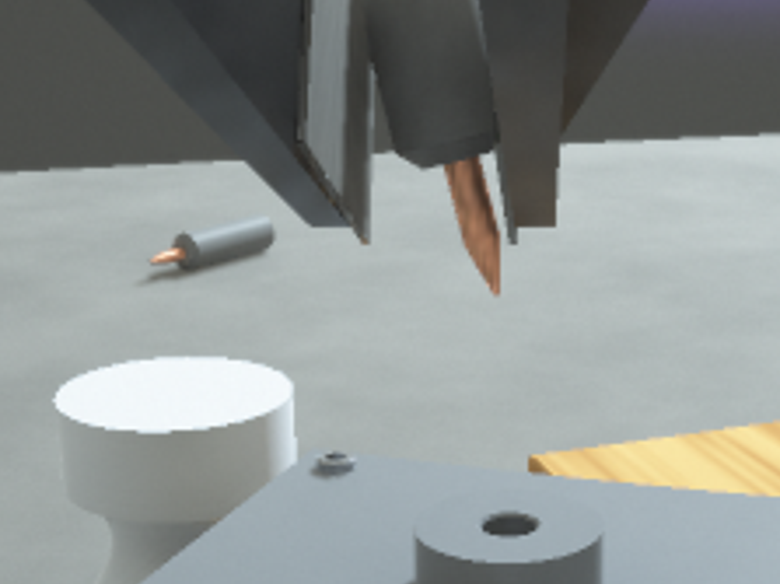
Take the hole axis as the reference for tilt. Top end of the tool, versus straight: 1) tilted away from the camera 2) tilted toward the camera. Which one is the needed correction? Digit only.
2
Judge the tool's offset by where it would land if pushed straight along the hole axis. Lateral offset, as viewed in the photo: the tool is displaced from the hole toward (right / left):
Left
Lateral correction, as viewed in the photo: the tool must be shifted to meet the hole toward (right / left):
Right
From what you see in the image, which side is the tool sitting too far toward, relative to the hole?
The left
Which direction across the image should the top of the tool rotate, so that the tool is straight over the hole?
Right
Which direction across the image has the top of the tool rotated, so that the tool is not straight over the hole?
Left
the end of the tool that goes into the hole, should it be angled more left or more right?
left
